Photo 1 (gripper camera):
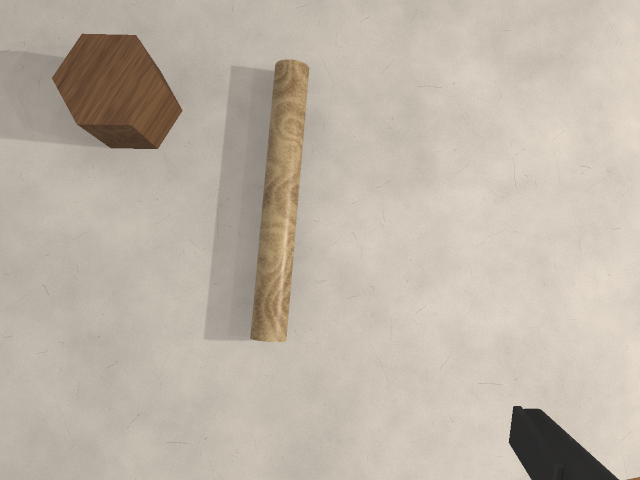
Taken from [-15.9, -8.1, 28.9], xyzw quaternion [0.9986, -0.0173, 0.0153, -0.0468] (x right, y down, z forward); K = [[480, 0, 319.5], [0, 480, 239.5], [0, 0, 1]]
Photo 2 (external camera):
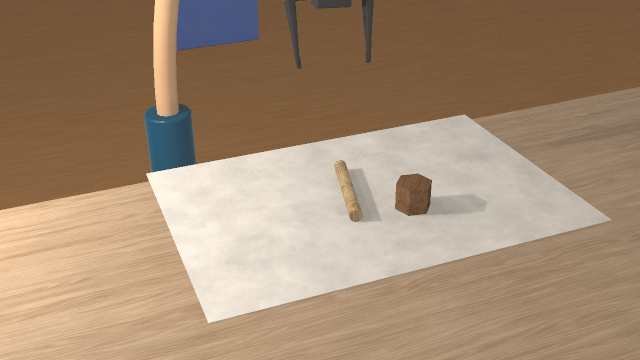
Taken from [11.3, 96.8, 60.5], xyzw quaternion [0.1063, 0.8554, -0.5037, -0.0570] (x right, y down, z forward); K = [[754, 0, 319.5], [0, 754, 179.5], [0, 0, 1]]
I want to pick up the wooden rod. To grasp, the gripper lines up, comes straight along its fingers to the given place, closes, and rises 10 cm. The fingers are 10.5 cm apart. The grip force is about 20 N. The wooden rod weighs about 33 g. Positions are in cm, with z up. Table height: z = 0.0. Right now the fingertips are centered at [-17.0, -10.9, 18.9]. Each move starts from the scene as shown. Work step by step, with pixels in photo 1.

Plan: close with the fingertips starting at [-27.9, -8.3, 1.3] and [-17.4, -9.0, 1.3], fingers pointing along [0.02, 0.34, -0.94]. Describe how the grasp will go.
Open fingertips: [92, 296] and [278, 302]
Their height above the table: 1.3 cm
Way in: a finger hits the wooden rod at [278, 314].
Answer: A finger hits the wooden rod on the way in.

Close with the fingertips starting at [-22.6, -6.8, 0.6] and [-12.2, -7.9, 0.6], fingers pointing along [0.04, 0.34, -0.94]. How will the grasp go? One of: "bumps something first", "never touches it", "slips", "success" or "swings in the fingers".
Open fingertips: [190, 267] and [368, 280]
Their height above the table: 0.6 cm
Way in: clear.
The fingers overlap it by 1.8 cm from their tips.
Width at the pads: 2.0 cm
Once gripped, the pads press on it head-on.
Weight: about 33 g
Center of mass: [280, 199]
The pads can hold that.
Answer: success

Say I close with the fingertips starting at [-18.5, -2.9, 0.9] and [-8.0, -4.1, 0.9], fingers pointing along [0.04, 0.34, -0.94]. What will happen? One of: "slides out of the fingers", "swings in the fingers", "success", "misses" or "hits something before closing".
Open fingertips: [259, 199] and [435, 213]
Their height above the table: 0.9 cm
Way in: clear.
The fingers overlap it by 1.4 cm from their tips.
Width at the pads: 2.0 cm
Once gripped, the pads press on it head-on.
Weight: about 33 g
Center of mass: [280, 199]
The pads can hold that.
Answer: success

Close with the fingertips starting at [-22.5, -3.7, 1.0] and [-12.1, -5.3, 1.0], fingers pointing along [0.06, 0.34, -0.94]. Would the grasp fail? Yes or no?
Open fingertips: [189, 213] and [367, 236]
Their height above the table: 1.0 cm
Way in: clear.
The fingers overlap it by 1.3 cm from their tips.
Width at the pads: 2.0 cm
Once gripped, the pads press on it about 5° from head-on.
Weight: about 33 g
Center of mass: [280, 199]
The pads can hold that.
Answer: No

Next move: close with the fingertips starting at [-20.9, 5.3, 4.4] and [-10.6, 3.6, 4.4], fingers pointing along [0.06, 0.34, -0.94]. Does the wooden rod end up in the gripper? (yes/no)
Open fingertips: [202, 36] and [397, 62]
Their height above the table: 4.4 cm
Way in: clear.
Between the pads: nothing. They close 2.3 cm short of it.
Answer: no

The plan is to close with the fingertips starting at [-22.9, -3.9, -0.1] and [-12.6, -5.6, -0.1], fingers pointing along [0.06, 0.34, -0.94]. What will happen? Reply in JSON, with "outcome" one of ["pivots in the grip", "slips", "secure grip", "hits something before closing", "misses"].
Open fingertips: [186, 220] and [358, 243]
Their height above the table: -0.1 cm
Way in: a finger hits the table at [184, 227].
Answer: {"outcome": "hits something before closing"}
